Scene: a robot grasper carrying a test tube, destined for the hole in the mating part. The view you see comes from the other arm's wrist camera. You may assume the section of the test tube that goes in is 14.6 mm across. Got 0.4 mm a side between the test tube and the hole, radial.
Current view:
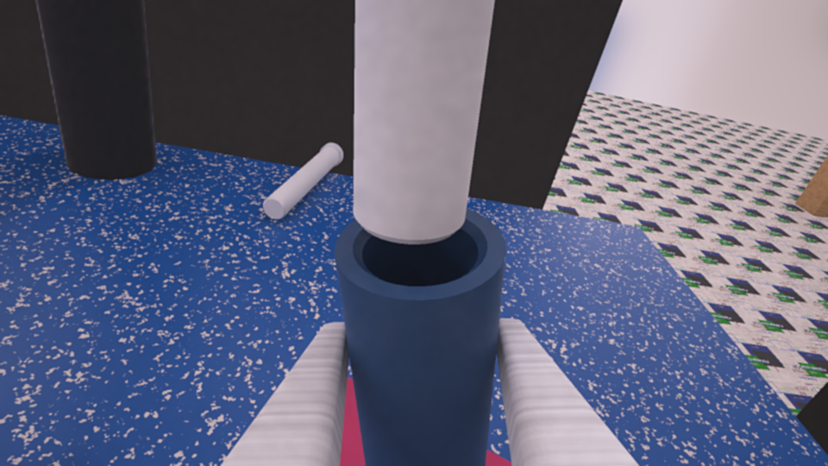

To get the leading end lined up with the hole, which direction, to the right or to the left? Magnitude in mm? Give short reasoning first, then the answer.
Leading end at [408, 218], hole at [419, 243]
Gap along the axis ≈ 2.7 mm
Pushed straight in, it lands at [409, 235]
Its miss has a component of 10.2 px to the left
Scale that way ≈ 7.5 px/mm
Offset = 10.2 / 7.5 = 1.4 mm
So: 1.4 mm right
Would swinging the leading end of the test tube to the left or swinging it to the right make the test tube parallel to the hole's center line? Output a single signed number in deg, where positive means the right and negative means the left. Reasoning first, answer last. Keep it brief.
Leading end at [408, 218]
20 mm back along its center line: [420, 60]
If it were straight, that would be at [402, 62]
The difference has a component of 17.8 px to the right
At about 9.05 px/mm, that's 17.8 / 9.05 = 2.0 mm
Its tail end leans asin(2.0 / 20) = 6° that way, so its leading end points to the left
So: 6
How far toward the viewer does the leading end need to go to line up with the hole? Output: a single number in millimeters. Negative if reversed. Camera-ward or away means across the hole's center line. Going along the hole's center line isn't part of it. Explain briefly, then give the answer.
Leading end at [408, 218], hole at [419, 243]
Gap along the axis ≈ 2.7 mm
Pushed straight in, it lands at [409, 235]
Its miss has a component of 8.1 px away from the viewer
Scale that way ≈ 4.22 px/mm
Offset = 8.1 / 4.22 = 1.9 mm
So: 1.9
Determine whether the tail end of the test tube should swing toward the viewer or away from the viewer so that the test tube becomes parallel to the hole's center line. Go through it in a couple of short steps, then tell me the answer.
If it were straight, the test tube would be seen about 58° from end-on
It's seen about 63° from end-on
Its tail end leans 63 - 58 = 5° away from the viewer, so its leading end points toward the viewer
So: Toward
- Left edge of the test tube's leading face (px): [359, 216]
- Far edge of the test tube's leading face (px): [408, 197]
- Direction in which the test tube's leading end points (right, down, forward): [-0.07, 0.87, 0.48]
